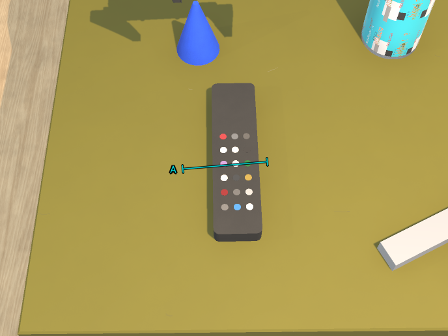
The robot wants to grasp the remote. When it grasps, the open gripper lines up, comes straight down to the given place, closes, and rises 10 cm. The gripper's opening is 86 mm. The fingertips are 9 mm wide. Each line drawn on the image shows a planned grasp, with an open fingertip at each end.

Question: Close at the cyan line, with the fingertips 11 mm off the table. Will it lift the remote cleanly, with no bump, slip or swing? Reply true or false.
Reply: true
